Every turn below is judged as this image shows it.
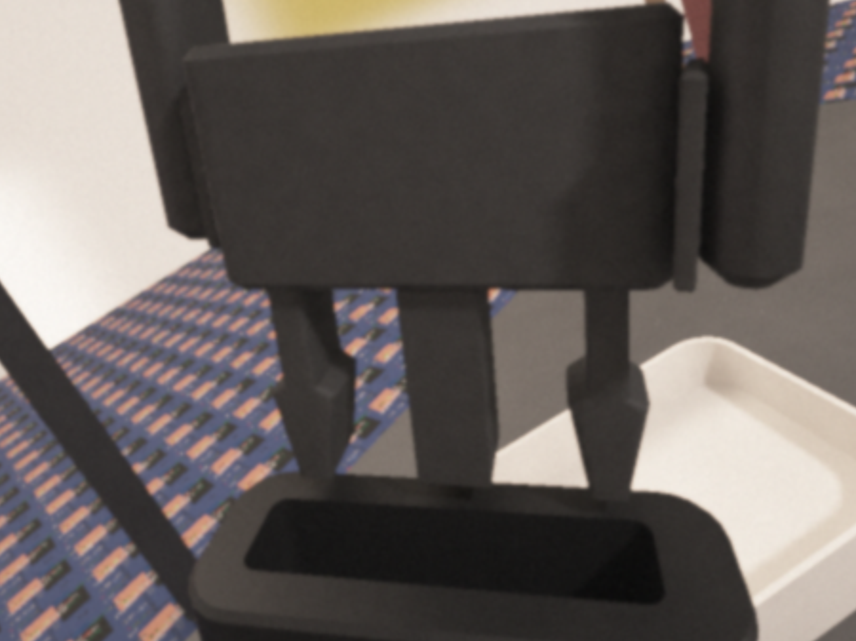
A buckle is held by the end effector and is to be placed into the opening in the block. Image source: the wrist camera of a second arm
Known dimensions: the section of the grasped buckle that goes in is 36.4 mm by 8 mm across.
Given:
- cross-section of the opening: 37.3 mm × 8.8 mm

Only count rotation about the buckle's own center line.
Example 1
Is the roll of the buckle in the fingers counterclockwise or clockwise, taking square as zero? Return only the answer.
Counterclockwise
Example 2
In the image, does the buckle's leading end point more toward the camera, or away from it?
Away
